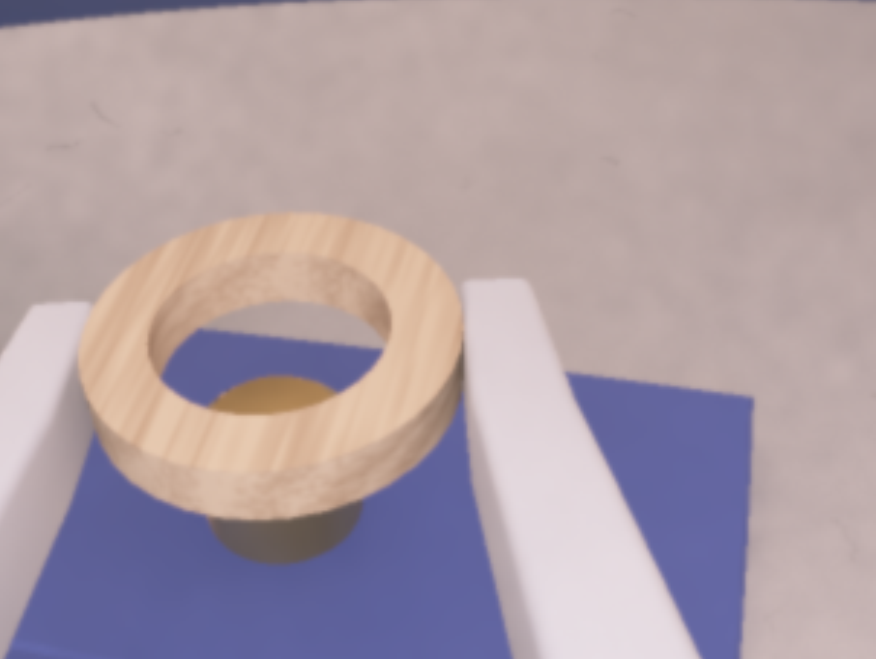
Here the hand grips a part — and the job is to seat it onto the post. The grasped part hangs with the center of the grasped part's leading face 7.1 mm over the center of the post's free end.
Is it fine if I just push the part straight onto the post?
Yes. It's lined up and straight, so push it straight on.
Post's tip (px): [271, 421]
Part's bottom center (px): [275, 377]
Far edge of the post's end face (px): [265, 376]
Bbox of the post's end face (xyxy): [206, 375, 338, 471]
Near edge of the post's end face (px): [279, 470]
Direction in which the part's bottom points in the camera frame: [0.04, 0.66, 0.75]
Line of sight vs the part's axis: 47°
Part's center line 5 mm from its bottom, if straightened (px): [271, 344]
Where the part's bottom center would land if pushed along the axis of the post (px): [282, 421]
